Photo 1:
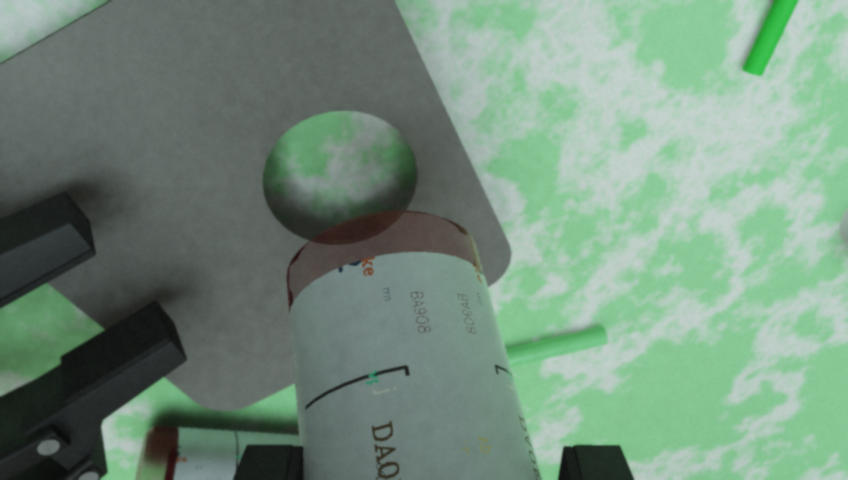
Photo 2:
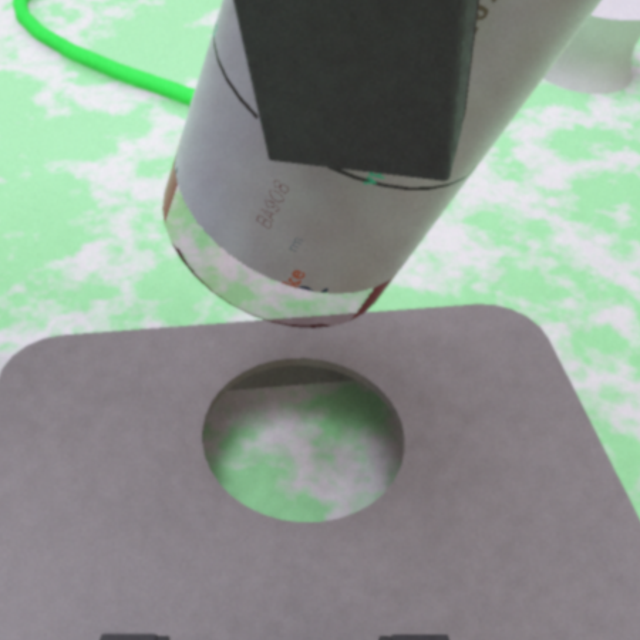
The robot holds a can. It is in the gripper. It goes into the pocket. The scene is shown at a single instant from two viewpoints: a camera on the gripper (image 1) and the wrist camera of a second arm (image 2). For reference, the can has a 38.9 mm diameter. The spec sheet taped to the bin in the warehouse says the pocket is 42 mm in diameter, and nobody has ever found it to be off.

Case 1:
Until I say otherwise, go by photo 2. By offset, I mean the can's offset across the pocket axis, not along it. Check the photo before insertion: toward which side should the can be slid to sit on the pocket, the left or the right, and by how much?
The right, 7 mm
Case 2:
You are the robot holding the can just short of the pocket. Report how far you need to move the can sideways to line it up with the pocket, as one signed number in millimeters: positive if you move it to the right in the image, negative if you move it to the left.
+7 mm
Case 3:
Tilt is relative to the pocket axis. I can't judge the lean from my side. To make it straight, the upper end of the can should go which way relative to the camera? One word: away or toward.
away
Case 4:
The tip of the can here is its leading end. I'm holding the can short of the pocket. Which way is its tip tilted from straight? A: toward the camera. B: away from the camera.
B
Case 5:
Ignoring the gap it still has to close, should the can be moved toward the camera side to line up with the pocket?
Yes
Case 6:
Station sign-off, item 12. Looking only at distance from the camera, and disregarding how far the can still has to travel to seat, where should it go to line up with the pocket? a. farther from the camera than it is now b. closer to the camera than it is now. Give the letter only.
b
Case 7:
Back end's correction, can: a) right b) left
b
